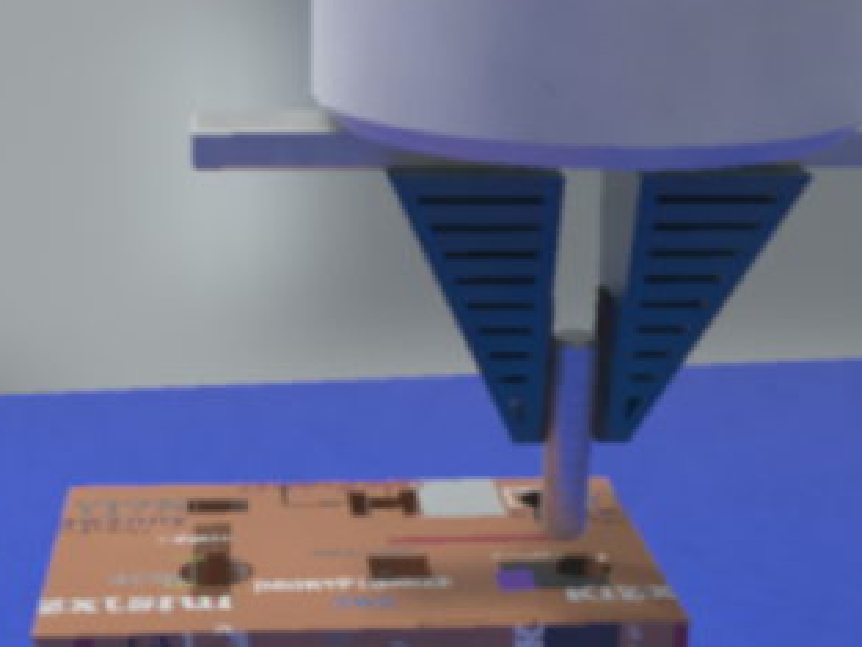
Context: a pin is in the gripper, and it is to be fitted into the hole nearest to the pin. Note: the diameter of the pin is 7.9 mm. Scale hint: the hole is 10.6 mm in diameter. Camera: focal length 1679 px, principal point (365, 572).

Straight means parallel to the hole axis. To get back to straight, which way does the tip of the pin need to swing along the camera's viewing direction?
Toward the camera

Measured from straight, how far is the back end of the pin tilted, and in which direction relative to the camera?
5°, toward the camera

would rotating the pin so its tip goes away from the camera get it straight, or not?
no

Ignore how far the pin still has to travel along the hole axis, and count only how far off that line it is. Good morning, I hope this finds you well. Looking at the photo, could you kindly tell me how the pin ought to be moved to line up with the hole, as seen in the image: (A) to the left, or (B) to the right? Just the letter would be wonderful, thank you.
B
